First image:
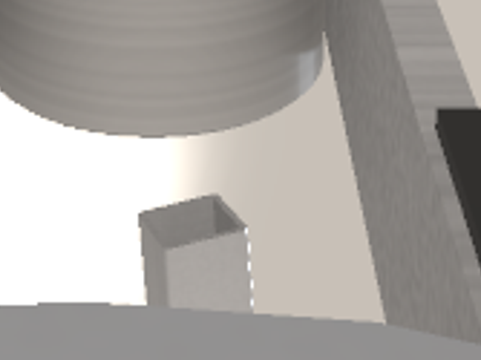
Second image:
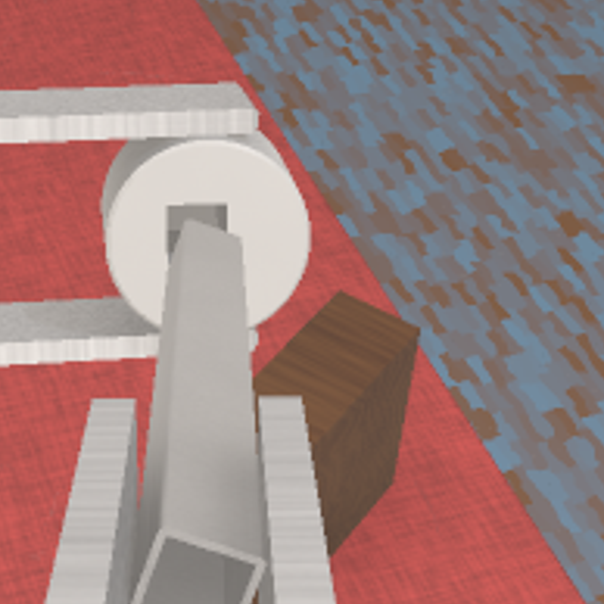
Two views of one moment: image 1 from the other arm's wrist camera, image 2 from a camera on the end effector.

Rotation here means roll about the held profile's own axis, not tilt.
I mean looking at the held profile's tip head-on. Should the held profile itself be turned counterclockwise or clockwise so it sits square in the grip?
Clockwise
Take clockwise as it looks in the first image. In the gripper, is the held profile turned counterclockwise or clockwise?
Counterclockwise
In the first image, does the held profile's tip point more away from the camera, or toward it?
Toward
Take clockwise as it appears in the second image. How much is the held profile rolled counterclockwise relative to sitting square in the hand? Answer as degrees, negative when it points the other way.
-20
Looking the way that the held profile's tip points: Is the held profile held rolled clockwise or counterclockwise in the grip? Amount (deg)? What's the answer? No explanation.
Clockwise, 20°
